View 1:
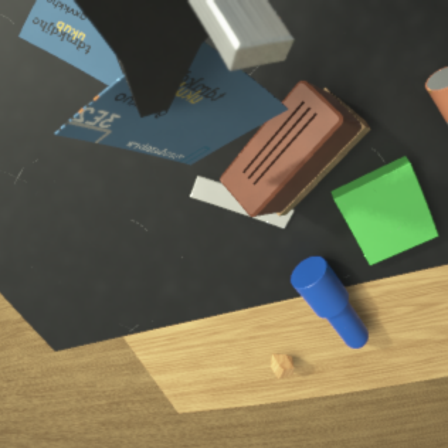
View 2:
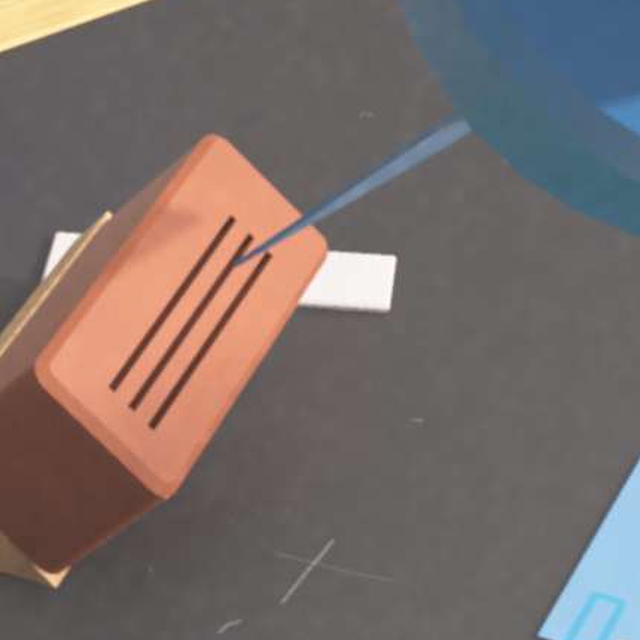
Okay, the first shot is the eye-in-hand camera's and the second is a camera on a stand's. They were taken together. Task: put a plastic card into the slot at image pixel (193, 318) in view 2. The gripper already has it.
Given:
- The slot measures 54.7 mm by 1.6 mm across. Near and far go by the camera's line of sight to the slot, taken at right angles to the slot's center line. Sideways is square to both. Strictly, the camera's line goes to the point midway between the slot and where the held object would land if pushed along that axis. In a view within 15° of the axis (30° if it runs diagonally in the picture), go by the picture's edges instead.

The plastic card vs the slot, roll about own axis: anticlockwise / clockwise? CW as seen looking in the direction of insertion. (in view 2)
Clockwise
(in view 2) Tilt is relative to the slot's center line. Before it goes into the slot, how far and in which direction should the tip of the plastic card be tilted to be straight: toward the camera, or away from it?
11.0° toward the camera
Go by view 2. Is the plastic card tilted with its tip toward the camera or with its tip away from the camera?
It's tilted 11.0° with its tip away from the camera.
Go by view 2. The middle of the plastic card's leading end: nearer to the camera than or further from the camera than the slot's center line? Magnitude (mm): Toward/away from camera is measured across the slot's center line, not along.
Nearer, 1.7 mm
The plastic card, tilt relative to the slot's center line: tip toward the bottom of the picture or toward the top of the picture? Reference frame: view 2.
Up
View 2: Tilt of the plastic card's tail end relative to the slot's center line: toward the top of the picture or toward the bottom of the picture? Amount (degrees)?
Down, 2.5°
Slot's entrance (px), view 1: (278, 144)
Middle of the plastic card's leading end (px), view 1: (237, 136)
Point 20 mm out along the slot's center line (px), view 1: (260, 141)
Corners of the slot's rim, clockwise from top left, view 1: (308, 107), (310, 109), (250, 178), (248, 176)
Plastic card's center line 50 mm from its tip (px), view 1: (179, 110)
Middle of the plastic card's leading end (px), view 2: (345, 201)
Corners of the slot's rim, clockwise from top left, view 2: (247, 234), (253, 240), (136, 409), (129, 403)
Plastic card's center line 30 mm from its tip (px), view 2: (452, 129)
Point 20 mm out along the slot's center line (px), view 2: (263, 265)
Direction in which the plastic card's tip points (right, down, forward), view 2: [-0.48, 0.29, 0.83]
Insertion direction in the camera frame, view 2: [-0.57, 0.42, 0.71]
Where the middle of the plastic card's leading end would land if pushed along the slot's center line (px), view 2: (189, 322)
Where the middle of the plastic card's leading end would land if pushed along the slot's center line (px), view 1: (280, 142)
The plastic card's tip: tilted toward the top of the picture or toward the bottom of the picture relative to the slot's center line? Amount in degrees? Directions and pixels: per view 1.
Down, 9.1°
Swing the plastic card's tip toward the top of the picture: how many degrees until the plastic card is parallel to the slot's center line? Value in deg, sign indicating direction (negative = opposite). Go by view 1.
+9.1
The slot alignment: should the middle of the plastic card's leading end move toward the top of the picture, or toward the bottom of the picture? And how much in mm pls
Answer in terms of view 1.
Down, 1.1 mm
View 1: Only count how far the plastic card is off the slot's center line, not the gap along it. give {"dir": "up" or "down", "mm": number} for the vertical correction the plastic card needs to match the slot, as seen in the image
{"dir": "down", "mm": 1.1}
